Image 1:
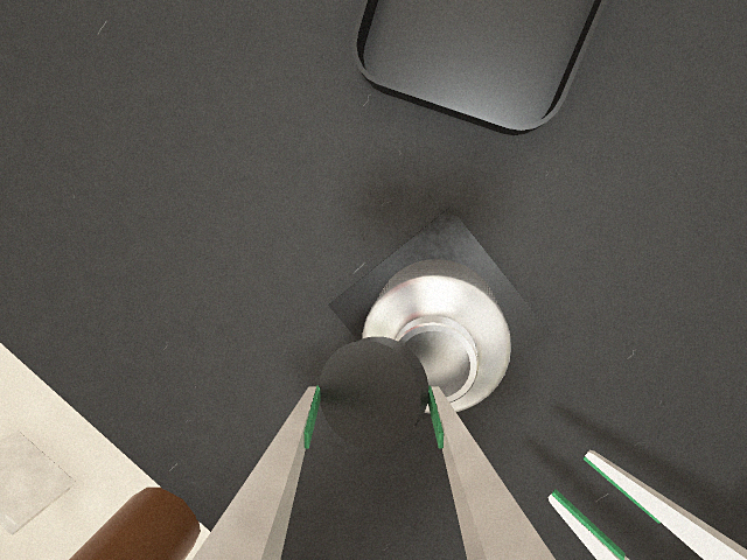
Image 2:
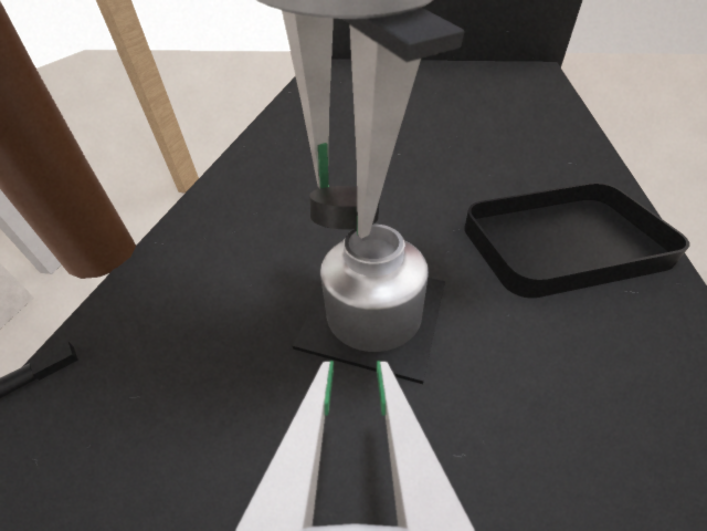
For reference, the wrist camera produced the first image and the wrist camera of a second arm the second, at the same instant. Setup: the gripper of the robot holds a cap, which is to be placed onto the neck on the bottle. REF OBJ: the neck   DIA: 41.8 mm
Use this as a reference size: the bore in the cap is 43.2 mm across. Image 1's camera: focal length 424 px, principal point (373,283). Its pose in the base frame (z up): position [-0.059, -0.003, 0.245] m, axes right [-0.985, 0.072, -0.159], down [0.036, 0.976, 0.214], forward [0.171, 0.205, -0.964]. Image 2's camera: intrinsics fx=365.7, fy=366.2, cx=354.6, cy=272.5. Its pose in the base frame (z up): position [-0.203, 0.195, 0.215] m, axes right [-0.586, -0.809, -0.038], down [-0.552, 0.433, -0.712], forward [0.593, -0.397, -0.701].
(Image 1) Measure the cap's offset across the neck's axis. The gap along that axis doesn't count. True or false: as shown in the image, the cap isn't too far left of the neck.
False

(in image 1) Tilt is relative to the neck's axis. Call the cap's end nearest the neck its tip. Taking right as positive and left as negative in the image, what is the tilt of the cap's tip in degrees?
13°

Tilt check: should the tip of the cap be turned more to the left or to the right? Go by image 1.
left

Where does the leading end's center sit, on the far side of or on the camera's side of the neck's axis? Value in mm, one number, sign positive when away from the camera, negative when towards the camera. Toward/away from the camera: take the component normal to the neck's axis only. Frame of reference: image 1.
12.0

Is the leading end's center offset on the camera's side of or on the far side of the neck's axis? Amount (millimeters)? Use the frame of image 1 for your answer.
far side, 12.0 mm

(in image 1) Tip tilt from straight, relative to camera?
10° away from the camera.

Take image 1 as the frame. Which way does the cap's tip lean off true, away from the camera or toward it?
Away
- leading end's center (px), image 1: (379,386)
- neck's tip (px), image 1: (433,365)
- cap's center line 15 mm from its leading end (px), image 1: (367,395)
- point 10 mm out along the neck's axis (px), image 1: (432,374)
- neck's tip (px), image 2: (373,241)
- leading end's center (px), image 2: (344,217)
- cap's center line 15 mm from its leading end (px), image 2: (344,195)
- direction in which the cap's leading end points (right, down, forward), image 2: [-0.03, 0.88, 0.48]
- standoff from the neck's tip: 9.6 mm
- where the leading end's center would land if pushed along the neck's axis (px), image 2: (345,228)
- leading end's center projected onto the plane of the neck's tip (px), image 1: (382,377)

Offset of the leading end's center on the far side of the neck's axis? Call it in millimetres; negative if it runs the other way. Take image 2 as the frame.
16.7

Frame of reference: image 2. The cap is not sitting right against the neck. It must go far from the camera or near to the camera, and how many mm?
Near to the camera, by 16.7 mm.

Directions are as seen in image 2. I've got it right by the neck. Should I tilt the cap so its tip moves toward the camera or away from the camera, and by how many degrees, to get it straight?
Tip away from the camera, 16°

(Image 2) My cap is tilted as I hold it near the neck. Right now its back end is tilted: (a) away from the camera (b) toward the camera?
a

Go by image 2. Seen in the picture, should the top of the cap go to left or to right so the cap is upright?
left

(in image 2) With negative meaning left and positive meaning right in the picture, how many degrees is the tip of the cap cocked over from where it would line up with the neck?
-4°
